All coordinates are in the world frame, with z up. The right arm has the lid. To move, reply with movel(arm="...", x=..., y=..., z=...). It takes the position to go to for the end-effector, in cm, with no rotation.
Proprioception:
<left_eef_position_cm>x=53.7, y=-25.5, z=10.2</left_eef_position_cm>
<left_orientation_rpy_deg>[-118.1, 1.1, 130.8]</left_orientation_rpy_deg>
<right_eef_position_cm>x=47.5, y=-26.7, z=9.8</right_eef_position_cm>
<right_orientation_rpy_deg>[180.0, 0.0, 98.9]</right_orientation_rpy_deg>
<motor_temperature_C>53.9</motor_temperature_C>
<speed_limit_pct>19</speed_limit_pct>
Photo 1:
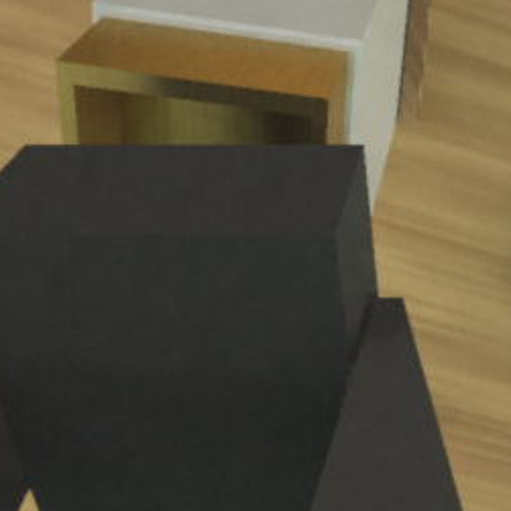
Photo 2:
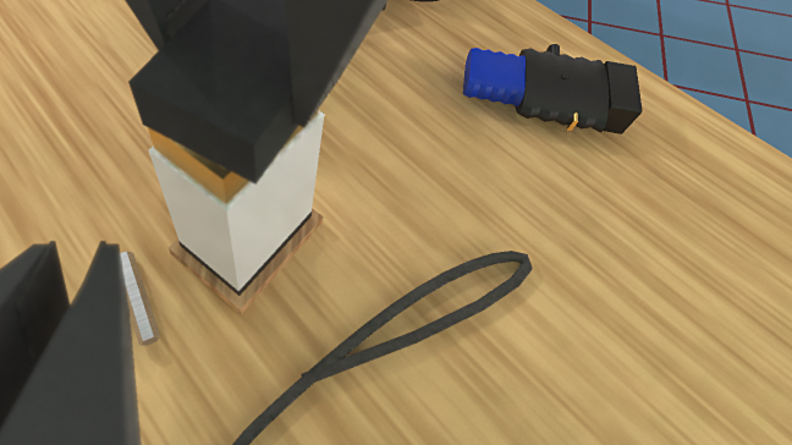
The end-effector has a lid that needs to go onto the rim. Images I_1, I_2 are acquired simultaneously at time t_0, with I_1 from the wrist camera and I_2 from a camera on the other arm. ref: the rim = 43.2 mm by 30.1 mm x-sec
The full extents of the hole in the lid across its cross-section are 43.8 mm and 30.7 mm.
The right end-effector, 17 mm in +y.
movel(arm="right", x=47.5, y=-25.0, z=9.8)
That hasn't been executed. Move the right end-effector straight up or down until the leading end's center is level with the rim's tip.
movel(arm="right", x=47.5, y=-26.7, z=8.5)
